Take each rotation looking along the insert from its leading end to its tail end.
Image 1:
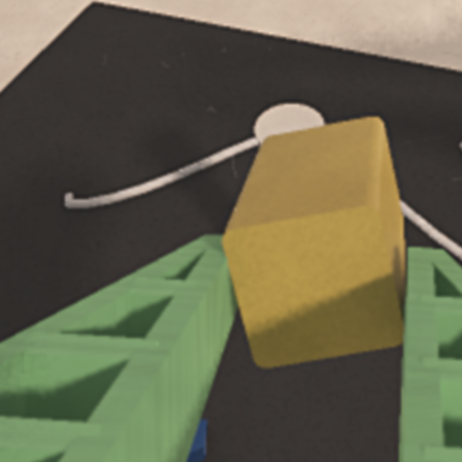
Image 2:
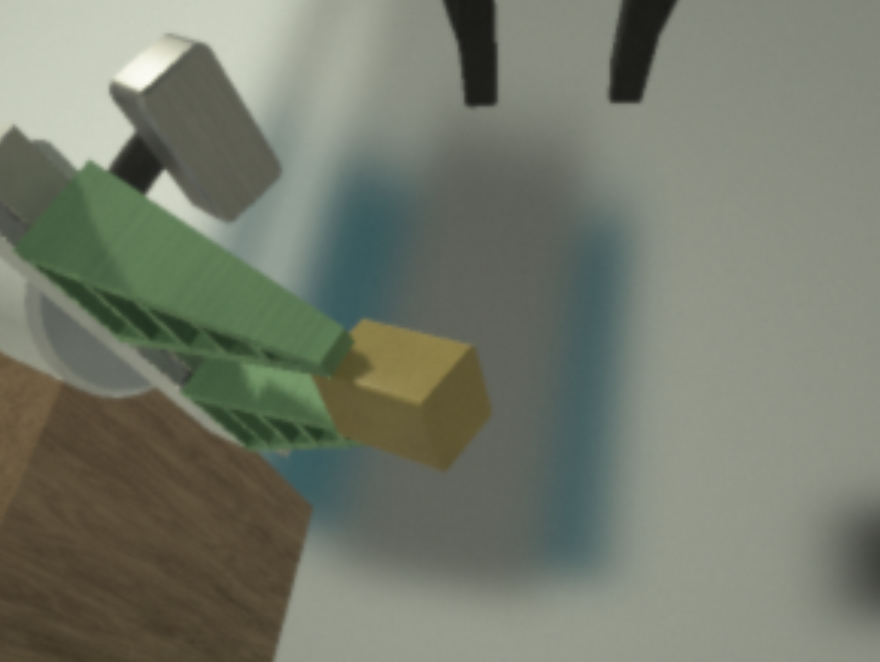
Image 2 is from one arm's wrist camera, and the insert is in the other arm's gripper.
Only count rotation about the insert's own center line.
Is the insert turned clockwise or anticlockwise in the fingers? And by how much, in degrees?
14 degrees clockwise
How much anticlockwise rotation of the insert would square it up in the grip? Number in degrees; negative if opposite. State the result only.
14
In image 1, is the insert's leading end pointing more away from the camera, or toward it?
away
